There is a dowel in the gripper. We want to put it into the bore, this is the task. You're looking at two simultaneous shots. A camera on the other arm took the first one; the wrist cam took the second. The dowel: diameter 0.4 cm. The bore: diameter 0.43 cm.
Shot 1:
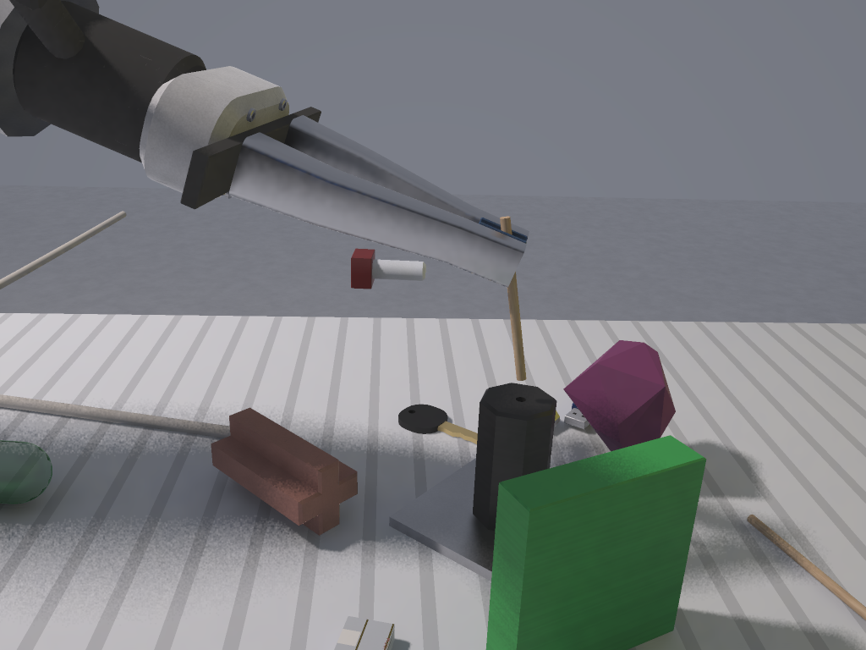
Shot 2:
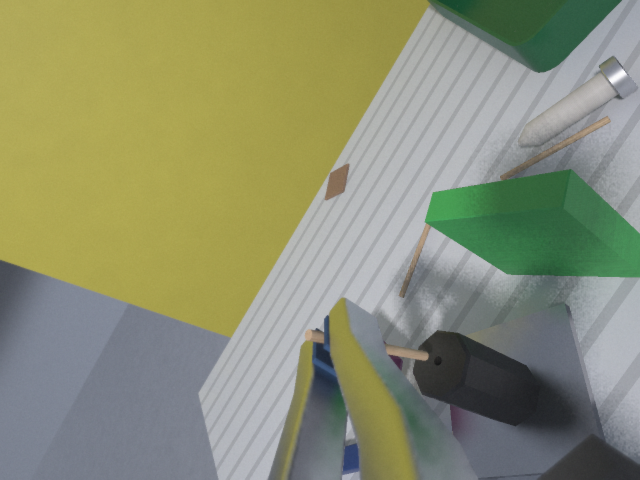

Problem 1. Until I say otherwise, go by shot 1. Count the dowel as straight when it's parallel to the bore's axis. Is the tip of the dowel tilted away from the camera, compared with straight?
No

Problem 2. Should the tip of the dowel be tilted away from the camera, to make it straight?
Yes

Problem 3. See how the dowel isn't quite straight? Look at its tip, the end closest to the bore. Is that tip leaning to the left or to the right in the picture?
Right

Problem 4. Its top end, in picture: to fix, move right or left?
right

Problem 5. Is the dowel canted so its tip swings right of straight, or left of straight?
Right
